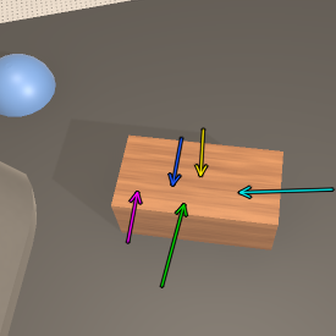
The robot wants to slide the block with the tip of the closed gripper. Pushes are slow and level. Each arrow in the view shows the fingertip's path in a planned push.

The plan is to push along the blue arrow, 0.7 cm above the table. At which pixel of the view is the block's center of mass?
(200, 193)

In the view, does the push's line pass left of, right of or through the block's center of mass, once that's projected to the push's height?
Left of it

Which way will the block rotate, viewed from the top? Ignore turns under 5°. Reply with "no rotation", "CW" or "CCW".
CCW
